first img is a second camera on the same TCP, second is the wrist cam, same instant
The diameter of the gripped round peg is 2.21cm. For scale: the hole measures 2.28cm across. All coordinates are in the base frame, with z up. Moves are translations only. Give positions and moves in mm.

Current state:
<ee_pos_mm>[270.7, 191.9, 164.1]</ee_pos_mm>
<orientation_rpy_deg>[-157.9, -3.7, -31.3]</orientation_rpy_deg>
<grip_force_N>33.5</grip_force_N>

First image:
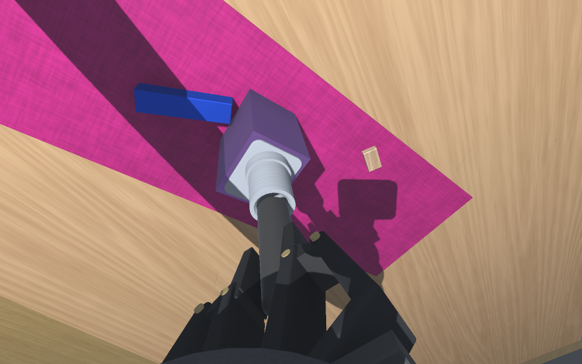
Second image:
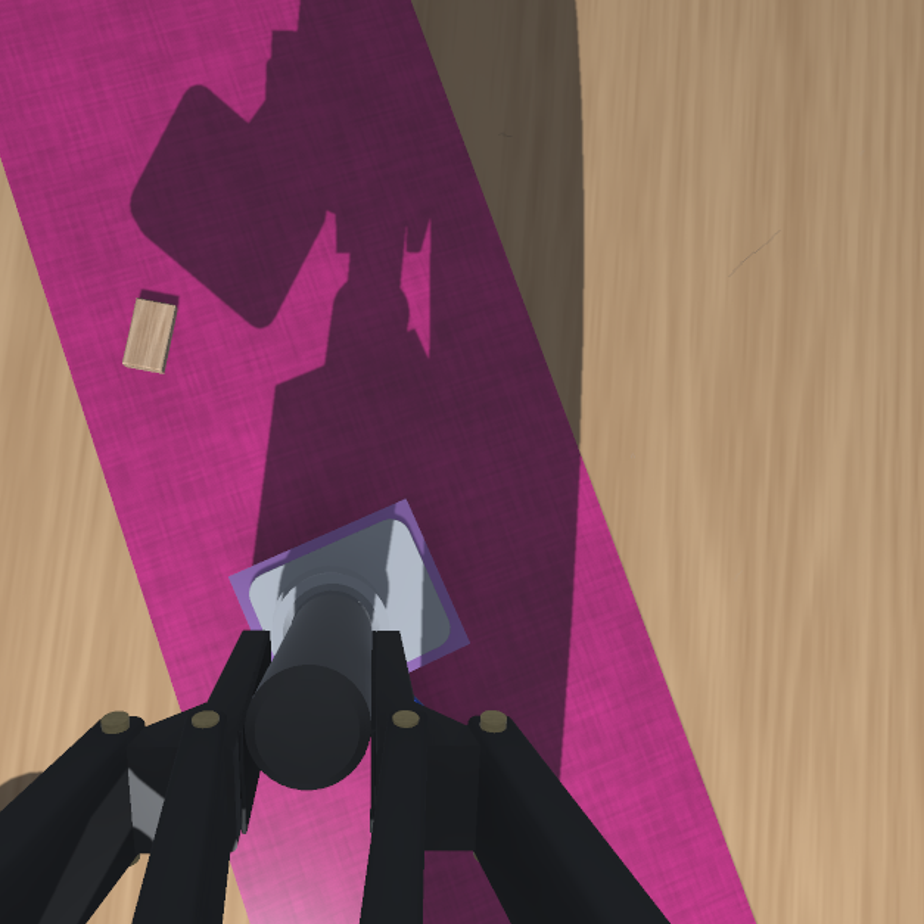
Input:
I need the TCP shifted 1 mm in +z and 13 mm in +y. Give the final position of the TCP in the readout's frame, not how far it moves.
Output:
[270.7, 204.9, 165.1]
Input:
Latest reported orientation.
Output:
[-157.9, -3.7, -31.3]
